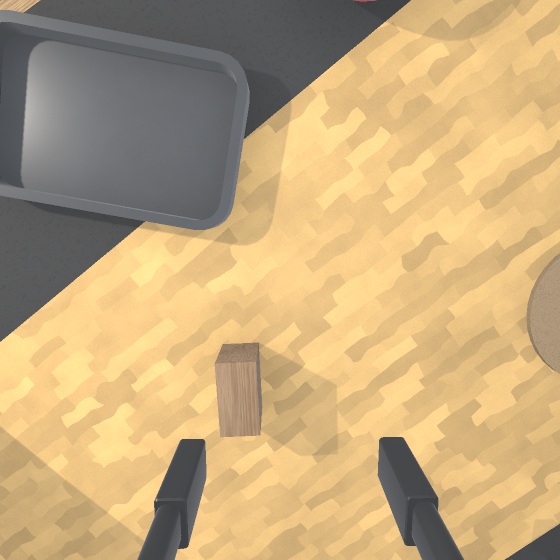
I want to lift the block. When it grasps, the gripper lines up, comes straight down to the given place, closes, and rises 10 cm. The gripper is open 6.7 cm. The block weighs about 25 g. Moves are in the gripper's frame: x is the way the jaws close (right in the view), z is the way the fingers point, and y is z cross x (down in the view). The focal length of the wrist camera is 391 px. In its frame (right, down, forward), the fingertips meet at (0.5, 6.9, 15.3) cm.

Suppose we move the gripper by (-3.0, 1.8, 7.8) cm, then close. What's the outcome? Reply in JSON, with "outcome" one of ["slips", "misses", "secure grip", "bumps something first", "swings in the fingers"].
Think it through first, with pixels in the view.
Open fingertips: (179, 406) and (293, 405)
Their height above the table: 4.0 cm
Way in: clear.
Between the pads: nothing. They close 0.4 cm short of it.
Answer: {"outcome": "misses"}
